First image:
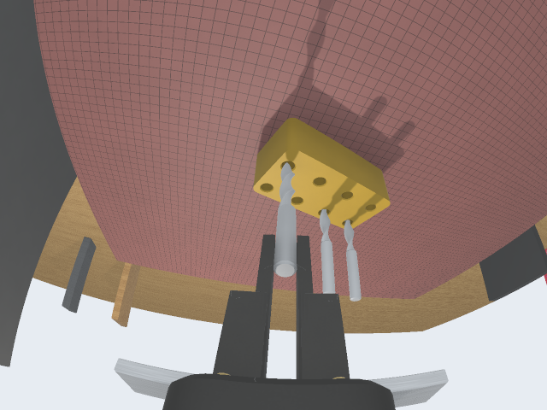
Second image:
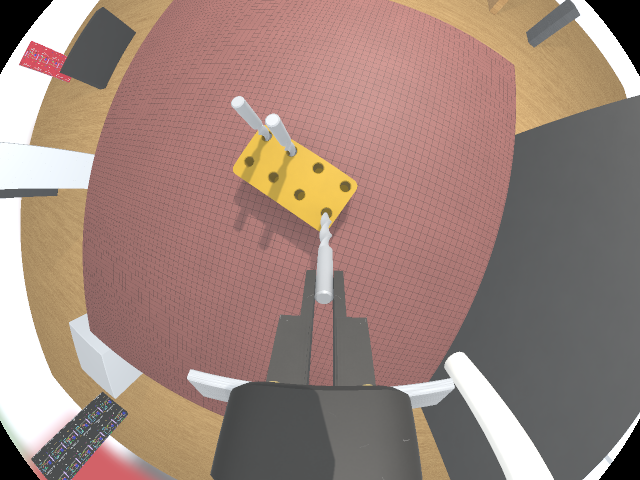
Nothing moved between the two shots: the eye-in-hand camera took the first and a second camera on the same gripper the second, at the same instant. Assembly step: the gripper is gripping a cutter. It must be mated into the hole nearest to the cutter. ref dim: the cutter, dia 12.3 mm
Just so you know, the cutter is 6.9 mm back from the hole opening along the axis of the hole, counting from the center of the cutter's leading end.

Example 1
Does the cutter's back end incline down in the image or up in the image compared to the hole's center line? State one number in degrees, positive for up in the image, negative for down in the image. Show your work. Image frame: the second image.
Leading end at [326, 217]
50 mm back along its center line: [325, 238]
If it were straight, that would be at [325, 218]
The difference has a component of 20.7 px down in the image
At about 1.07 px/mm, that's 20.7 / 1.07 = 19.3 mm
Its back end leans asin(19.3 / 50) = 23° that way, so its leading end points up in the image
Final answer: -23
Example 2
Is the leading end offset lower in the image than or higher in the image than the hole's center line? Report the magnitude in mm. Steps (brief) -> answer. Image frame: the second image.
Leading end at [326, 217], hole at [326, 213]
Gap along the axis ≈ 6.9 mm
Pushed straight in, it lands at [326, 217]
Its miss has a component of 3.5 px down in the image
Scale that way ≈ 0.86 px/mm
Offset = 3.5 / 0.86 = 4.1 mm
Final answer: 4.1 mm lower
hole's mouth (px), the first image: [288, 166]
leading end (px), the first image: [288, 168]
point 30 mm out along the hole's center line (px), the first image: [287, 191]
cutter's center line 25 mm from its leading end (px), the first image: [287, 180]
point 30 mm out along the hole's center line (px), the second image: [326, 213]
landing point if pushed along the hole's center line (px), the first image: [288, 163]
